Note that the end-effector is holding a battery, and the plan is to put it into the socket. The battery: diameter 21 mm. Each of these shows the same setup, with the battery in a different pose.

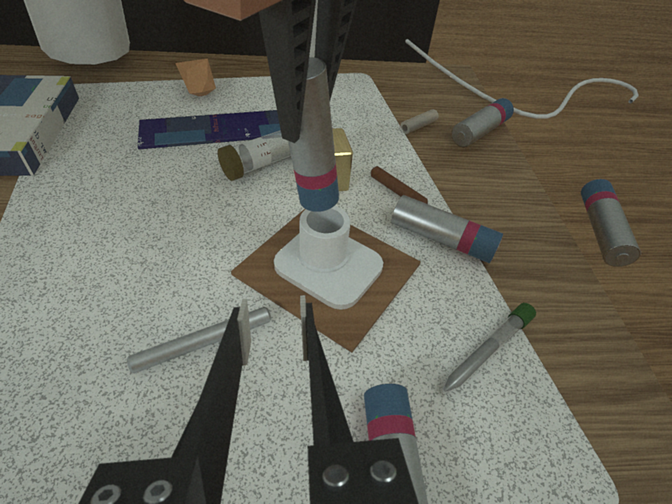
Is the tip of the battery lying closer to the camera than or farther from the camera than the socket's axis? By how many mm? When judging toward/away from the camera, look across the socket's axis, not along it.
closer, 6.9 mm
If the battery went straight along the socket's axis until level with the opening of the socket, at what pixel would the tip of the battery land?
(317, 228)

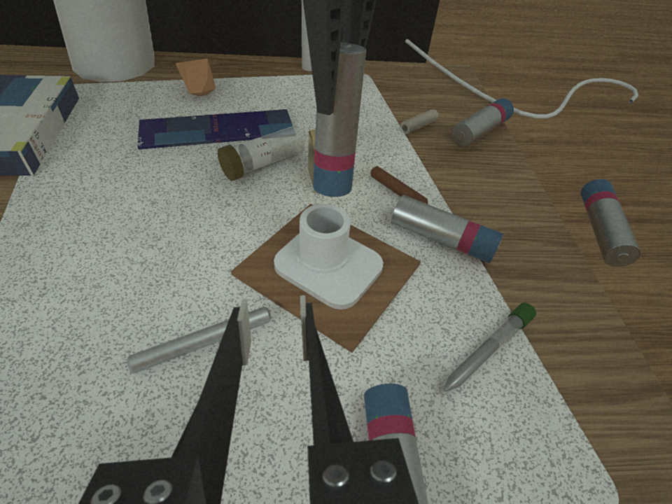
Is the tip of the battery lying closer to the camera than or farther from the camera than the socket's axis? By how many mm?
farther, 2.1 mm
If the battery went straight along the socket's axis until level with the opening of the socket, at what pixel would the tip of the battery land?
(330, 217)

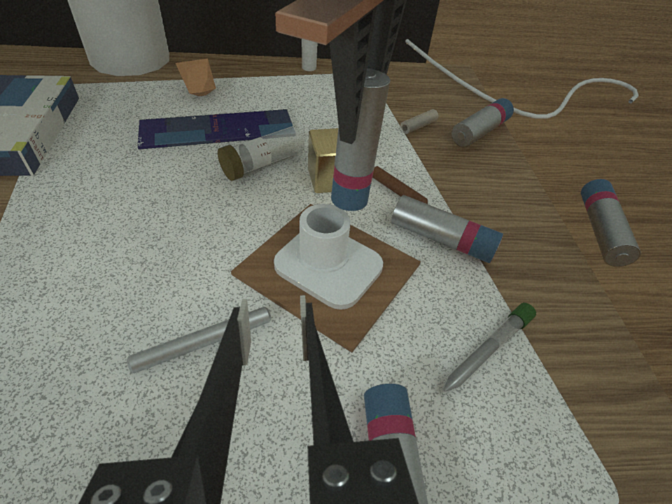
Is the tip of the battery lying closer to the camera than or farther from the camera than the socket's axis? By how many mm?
farther, 6.4 mm
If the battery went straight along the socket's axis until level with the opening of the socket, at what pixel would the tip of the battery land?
(347, 214)

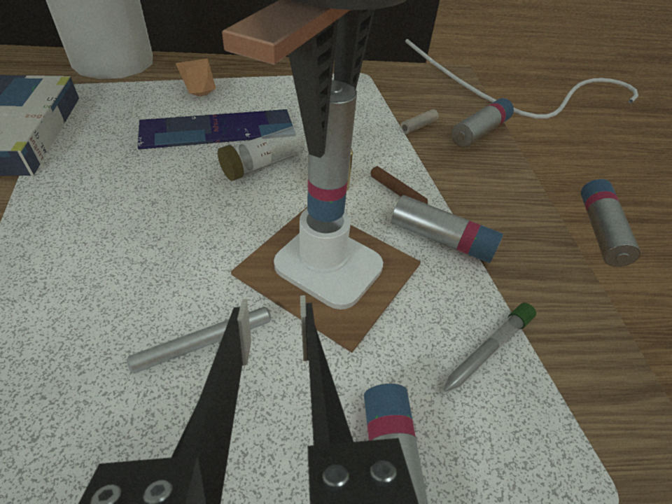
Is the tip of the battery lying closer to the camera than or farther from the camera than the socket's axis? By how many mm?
0.0 mm
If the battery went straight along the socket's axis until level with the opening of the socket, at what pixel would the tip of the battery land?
(325, 220)

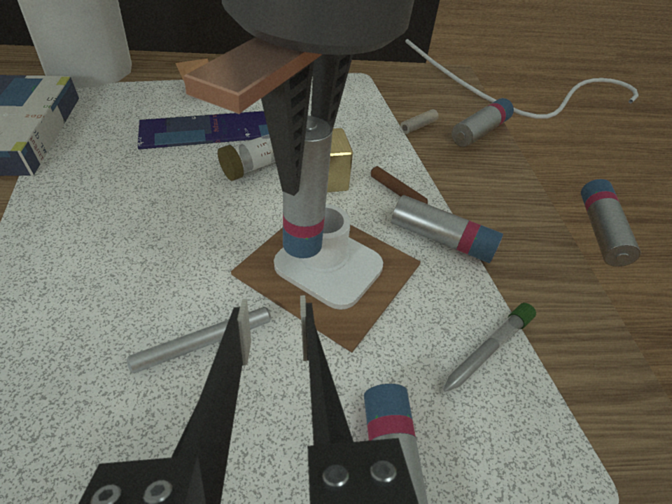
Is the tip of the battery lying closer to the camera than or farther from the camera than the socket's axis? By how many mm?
closer, 21.2 mm
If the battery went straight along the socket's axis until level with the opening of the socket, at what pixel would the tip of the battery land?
(302, 245)

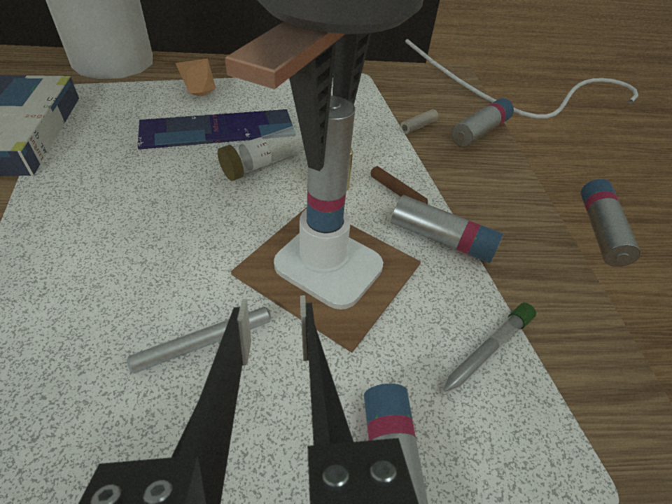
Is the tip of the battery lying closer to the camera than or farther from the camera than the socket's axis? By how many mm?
closer, 0.1 mm
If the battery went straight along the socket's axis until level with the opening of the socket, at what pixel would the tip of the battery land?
(324, 220)

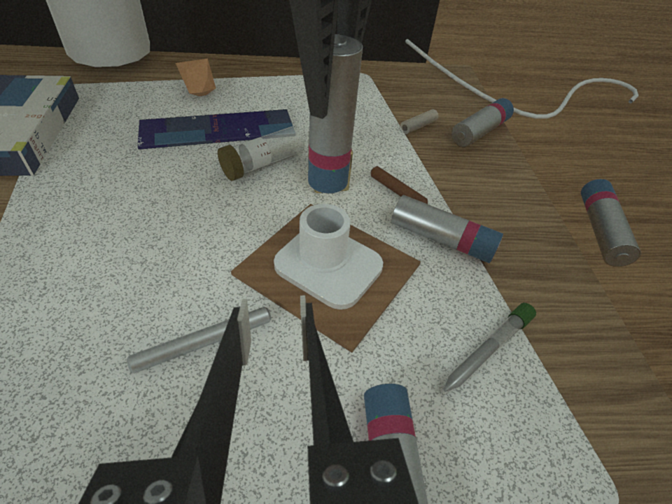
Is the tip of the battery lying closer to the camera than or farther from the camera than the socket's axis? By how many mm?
0.0 mm
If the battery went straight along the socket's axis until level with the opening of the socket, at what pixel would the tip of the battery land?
(325, 220)

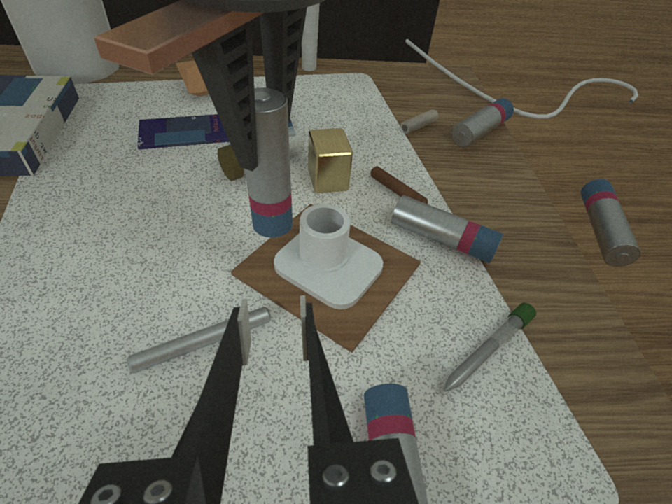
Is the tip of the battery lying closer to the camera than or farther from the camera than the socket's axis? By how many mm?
closer, 14.9 mm
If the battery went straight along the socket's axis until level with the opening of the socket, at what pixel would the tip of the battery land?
(273, 238)
